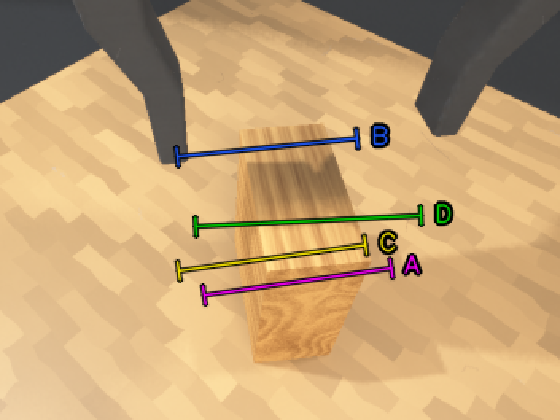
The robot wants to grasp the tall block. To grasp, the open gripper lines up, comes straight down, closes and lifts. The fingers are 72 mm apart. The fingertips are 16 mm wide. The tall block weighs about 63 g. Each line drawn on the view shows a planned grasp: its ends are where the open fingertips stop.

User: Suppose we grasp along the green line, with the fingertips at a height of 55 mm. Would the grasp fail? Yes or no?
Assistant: No
